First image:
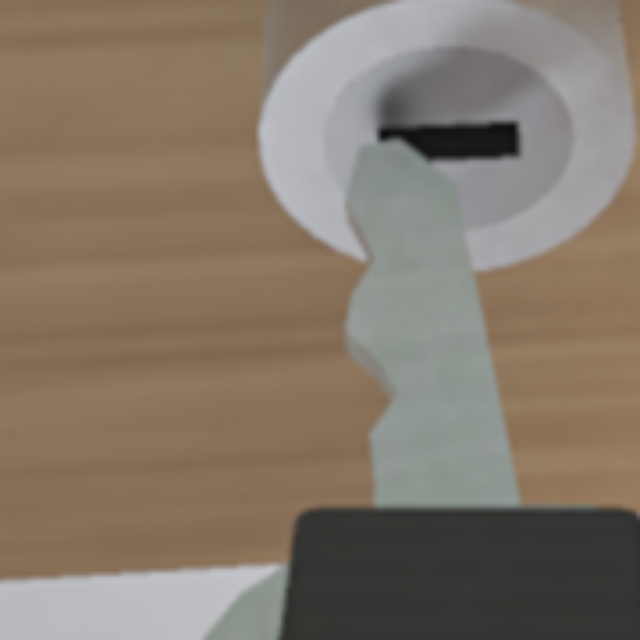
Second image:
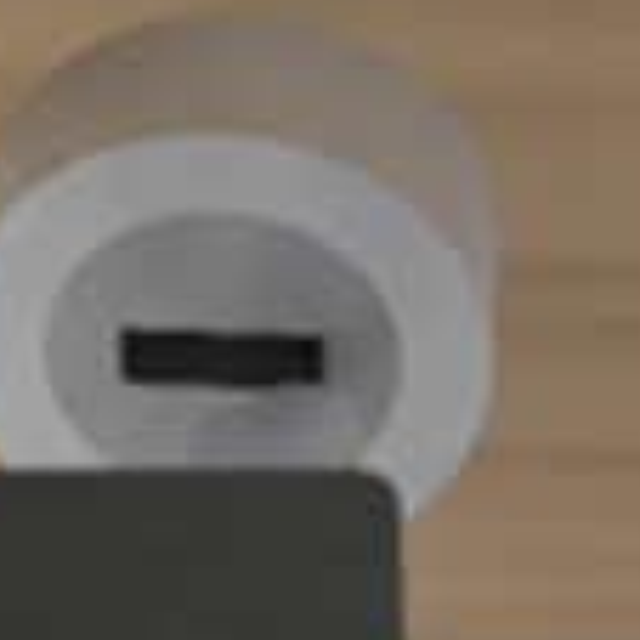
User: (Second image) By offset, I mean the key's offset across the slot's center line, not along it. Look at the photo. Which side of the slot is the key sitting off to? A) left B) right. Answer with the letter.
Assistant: B
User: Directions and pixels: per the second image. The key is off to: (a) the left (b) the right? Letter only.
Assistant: b
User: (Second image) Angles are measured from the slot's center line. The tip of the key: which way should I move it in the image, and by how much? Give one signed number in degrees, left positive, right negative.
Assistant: 8°
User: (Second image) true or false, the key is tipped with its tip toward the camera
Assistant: false
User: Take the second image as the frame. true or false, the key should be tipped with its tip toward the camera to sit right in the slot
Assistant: true
